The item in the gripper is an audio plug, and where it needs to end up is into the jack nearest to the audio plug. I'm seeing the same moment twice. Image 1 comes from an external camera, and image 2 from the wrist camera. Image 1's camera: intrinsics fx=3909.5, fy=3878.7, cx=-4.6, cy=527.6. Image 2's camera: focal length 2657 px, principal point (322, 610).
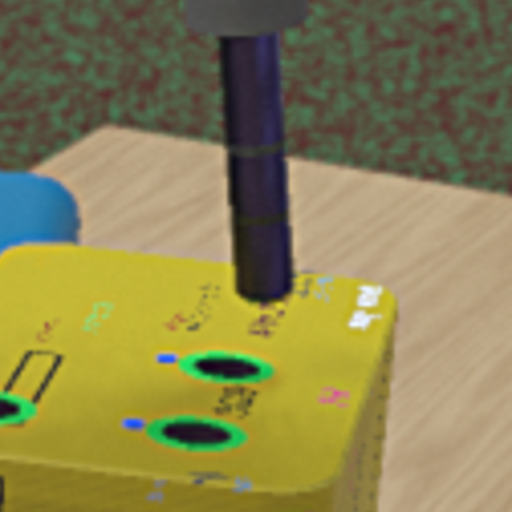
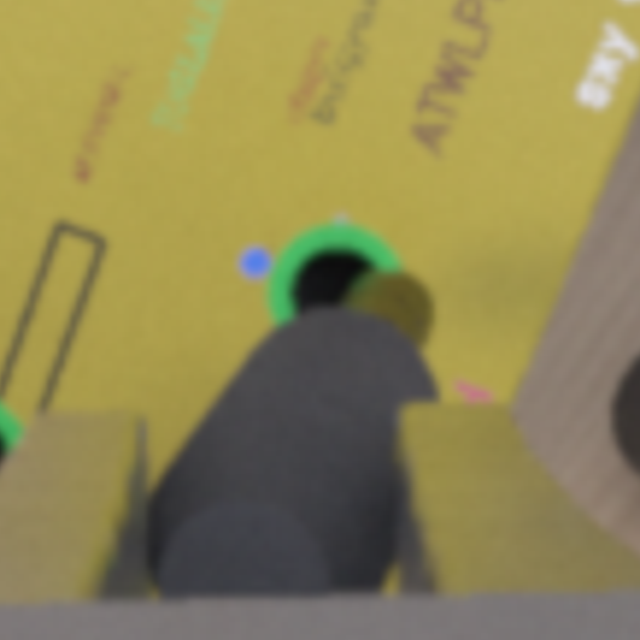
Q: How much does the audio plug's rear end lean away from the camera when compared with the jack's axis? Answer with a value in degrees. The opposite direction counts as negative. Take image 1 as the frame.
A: -1
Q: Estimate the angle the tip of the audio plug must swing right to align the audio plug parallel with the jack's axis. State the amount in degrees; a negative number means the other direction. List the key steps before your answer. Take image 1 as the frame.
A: Tip at (265, 298)
20 mm back along its center line: (253, 114)
If it were straight, that would be at (282, 113)
The difference has a component of 28.8 px left
At about 9.82 px/mm, that's 28.8 / 9.82 = 2.9 mm
Its rear end leans asin(2.9 / 20) = 8° that way, so its tip points right
=> -8
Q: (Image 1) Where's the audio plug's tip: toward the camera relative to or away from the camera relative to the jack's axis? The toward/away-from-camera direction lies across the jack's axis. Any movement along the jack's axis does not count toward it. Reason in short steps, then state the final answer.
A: Image 1: tip at (265, 298), jack at (226, 367)
Image 2: tip at (391, 311), jack at (337, 293)
Let g be the gap along the axis, d the offset away from image 1's camera, and s the offset to the right in image 1
s ≈ 3.4 mm
In image 1 it looks 7.6 mm out along the axis: 0.95 g + 0.32 d = 7.6
In image 2 it looks 1.6 mm out along the axis: 0.21 g - 0.91 d + 0.35 s = 1.6
Solving: g = 7.6 mm, d = 1.3 mm
=> Away
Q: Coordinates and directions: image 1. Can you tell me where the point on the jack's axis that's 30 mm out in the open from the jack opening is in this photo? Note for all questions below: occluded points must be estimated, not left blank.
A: (250, 91)
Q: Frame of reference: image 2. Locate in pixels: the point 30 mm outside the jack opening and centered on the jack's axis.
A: (347, 395)
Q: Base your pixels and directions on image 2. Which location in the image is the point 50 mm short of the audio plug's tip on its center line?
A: (287, 505)
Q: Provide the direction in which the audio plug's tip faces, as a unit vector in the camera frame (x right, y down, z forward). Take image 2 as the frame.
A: [0.13, -0.30, 0.94]
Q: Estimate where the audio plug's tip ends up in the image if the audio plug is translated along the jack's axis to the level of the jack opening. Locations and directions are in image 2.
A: (387, 288)
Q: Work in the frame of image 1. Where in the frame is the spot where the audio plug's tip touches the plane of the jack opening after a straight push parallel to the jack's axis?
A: (259, 366)
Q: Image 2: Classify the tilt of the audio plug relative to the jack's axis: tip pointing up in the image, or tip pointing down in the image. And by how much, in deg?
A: Down, 1°
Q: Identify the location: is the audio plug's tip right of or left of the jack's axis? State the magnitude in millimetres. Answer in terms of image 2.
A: Right, 3.6 mm
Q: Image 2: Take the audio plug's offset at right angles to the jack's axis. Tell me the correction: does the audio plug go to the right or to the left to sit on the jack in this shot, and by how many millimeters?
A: To the left, 3.6 millimeters
